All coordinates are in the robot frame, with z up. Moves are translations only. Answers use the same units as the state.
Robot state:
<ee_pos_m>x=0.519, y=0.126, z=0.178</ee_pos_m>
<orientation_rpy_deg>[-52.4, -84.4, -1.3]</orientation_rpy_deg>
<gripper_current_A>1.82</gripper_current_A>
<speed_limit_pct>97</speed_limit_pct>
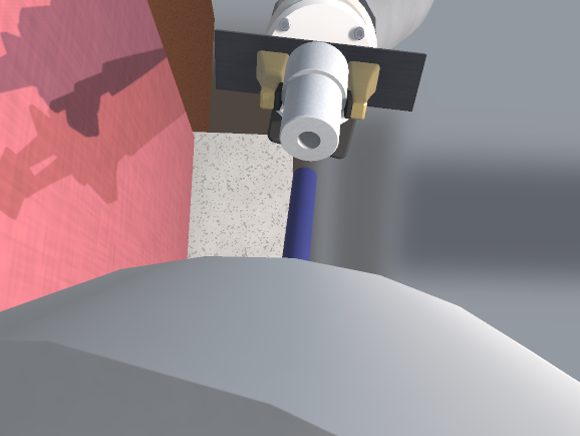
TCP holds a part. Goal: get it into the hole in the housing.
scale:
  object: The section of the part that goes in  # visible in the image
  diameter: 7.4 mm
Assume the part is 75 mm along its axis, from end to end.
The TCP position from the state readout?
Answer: x=0.519, y=0.126, z=0.178
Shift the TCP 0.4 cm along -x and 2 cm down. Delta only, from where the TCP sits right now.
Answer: x=-0.004, y=0.000, z=-0.020
